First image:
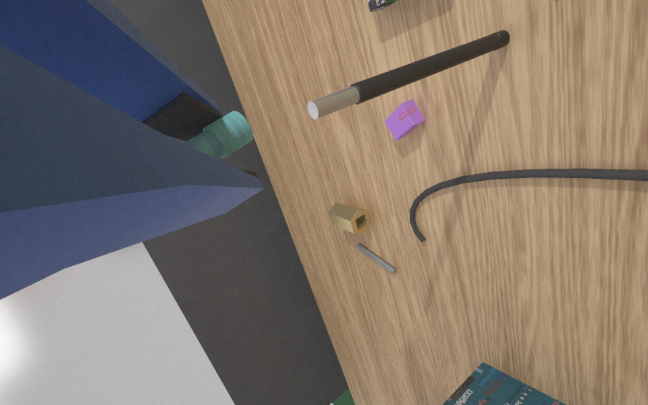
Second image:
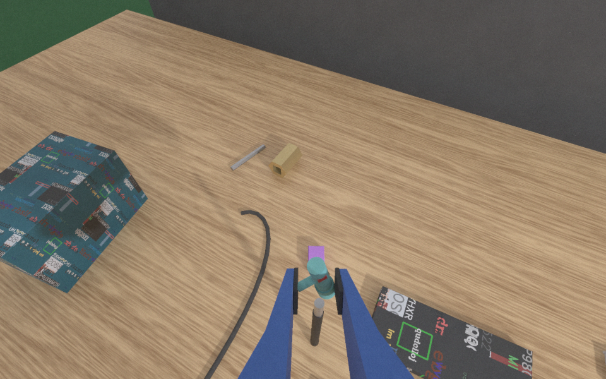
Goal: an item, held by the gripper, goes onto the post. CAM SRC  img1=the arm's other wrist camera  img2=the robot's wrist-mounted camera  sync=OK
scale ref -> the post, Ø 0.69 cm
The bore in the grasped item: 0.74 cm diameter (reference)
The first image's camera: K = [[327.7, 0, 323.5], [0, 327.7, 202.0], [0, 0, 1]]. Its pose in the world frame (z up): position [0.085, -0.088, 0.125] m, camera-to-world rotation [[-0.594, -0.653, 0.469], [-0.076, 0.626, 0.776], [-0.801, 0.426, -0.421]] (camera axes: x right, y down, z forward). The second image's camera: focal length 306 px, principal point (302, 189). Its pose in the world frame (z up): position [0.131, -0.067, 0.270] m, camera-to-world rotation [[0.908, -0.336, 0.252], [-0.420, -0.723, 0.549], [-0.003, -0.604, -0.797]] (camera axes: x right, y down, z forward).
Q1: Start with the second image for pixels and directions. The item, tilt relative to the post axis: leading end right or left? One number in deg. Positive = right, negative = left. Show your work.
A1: Leading end at (326, 290)
30 mm back along its center line: (318, 271)
If it were straight, that would be at (330, 269)
The difference has a component of 11.4 px left
At about 1.96 px/mm, that's 11.4 / 1.96 = 5.8 mm
Its back end leans asin(5.8 / 30) = 11° that way, so its leading end points right
=> 11

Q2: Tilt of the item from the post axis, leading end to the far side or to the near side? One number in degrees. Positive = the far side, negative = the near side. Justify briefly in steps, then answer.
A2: Leading end at (326, 290)
30 mm back along its center line: (318, 271)
If it were straight, that would be at (330, 269)
The difference has a component of 3.2 px to the near side
At about 1.85 px/mm, that's 3.2 / 1.85 = 1.7 mm
Its back end leans asin(1.7 / 30) = 3° that way, so its leading end points to the far side
=> 3

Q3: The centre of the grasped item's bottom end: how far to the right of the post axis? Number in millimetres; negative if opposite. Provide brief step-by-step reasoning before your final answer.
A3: Leading end at (326, 290), post at (319, 303)
Gap along the axis ≈ 26.8 mm
Pushed straight on, it lands at (324, 303)
Its miss has a component of 5.1 px right
Scale that way ≈ 1.52 px/mm
Offset = 5.1 / 1.52 = 3.4 mm
=> 3.4
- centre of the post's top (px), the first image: (312, 110)
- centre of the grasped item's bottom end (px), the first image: (242, 125)
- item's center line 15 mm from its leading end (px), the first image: (205, 148)
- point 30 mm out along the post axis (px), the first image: (238, 138)
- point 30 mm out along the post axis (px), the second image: (321, 287)
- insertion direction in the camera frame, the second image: [0.00, 0.60, 0.80]
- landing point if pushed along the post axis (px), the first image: (308, 102)

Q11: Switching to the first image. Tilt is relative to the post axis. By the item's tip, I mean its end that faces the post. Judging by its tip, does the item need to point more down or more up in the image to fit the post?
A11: down
